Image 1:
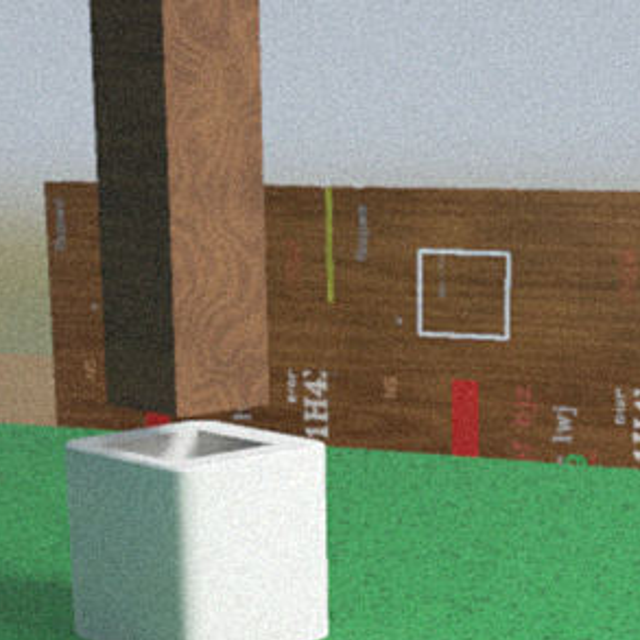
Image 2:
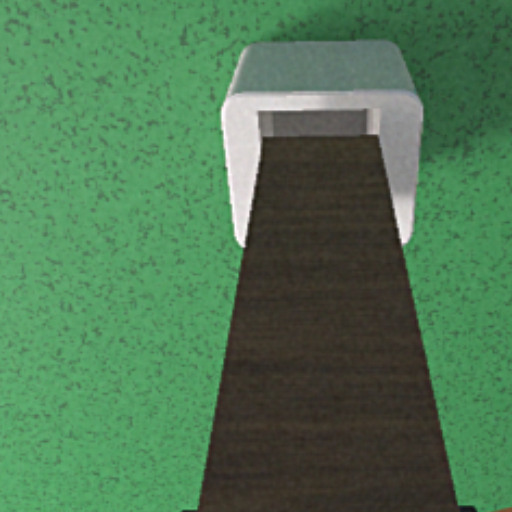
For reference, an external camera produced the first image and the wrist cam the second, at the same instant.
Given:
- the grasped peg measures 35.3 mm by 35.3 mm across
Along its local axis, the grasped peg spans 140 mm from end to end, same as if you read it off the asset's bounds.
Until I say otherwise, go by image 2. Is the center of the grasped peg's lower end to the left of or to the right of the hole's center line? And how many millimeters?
0.4 mm right
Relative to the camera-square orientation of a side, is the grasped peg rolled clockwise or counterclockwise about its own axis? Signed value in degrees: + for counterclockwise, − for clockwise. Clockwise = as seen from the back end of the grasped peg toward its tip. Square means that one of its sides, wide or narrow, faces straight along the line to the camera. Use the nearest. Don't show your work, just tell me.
0
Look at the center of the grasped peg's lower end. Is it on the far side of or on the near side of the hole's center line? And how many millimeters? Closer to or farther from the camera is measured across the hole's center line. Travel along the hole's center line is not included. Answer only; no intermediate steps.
1.6 mm to the far side
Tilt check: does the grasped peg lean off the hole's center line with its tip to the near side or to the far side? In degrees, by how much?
0°
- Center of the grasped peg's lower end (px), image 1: (188, 404)
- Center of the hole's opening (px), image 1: (186, 444)
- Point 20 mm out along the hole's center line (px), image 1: (183, 380)
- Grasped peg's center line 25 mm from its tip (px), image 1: (185, 323)
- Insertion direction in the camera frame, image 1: [0.00, 0.97, 0.23]
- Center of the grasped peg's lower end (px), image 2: (321, 188)
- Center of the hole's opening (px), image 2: (320, 167)
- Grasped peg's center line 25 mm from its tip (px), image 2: (322, 227)
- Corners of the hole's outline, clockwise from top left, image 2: (257, 110), (380, 108), (375, 218), (266, 220)
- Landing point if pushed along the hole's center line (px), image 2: (321, 172)
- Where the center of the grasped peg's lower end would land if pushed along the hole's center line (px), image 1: (189, 443)
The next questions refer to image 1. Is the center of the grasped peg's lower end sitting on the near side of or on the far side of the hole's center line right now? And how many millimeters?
1.3 mm to the far side
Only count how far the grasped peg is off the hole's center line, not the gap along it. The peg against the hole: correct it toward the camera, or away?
toward the camera
